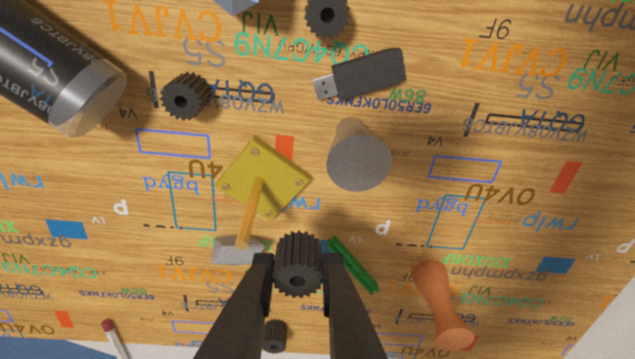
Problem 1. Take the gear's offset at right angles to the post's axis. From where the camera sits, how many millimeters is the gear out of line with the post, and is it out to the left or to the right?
27 mm, to the right
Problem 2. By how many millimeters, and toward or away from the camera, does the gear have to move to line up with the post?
7 mm away from the camera.
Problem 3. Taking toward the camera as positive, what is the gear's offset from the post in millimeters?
7 mm
